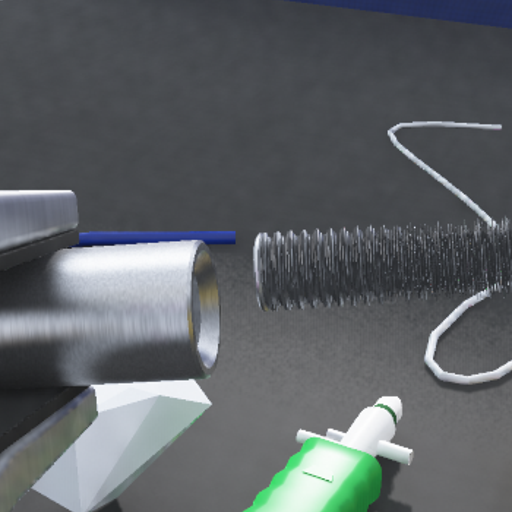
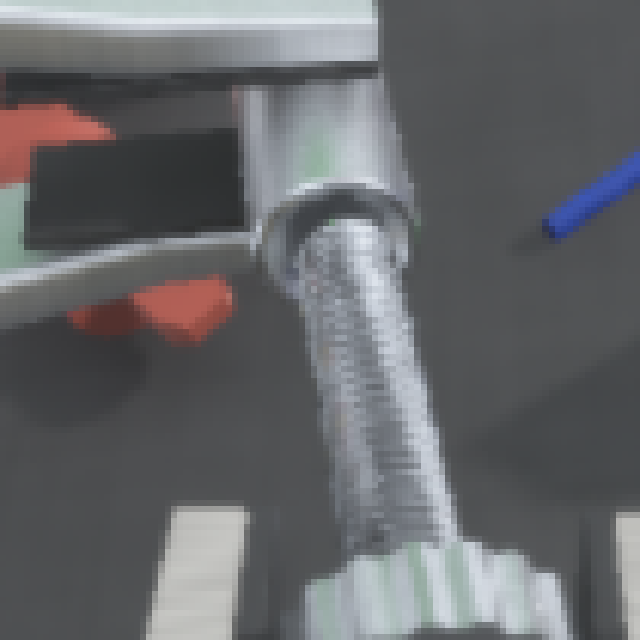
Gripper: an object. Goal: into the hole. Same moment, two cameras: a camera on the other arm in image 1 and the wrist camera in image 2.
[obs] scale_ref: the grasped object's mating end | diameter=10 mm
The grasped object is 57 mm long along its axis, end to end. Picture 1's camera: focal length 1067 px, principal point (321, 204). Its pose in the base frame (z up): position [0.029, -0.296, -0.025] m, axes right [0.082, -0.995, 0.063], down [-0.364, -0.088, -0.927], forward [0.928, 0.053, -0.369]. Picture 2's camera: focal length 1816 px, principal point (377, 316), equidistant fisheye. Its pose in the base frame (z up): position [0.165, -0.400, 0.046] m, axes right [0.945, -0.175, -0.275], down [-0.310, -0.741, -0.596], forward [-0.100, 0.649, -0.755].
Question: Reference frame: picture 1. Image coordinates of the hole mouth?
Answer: (206, 308)
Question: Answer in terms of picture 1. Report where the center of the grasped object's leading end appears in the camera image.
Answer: (260, 272)
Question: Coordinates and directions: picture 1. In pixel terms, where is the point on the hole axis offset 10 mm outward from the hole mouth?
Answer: (286, 303)
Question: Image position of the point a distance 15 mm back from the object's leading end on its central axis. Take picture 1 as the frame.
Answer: (382, 264)
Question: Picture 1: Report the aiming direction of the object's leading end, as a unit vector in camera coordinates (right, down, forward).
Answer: [-0.99, 0.07, 0.11]
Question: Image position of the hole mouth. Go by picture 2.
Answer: (337, 249)
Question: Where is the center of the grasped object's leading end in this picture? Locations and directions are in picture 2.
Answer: (346, 259)
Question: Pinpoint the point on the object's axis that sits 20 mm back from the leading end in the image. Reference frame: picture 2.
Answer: (373, 398)
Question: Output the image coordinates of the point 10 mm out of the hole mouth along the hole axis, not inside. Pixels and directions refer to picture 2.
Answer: (349, 311)
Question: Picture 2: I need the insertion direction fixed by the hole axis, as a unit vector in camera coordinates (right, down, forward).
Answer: [-0.13, -0.63, 0.77]
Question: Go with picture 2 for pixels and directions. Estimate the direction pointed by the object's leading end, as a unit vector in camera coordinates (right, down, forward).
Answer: [-0.13, -0.63, 0.77]
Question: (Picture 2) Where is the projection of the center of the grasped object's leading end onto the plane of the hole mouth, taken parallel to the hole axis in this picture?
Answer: (338, 216)
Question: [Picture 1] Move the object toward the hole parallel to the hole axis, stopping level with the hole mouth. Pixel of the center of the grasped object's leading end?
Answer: (204, 275)
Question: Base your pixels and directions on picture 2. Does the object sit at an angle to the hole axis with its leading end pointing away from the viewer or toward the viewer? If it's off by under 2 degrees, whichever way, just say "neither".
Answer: neither
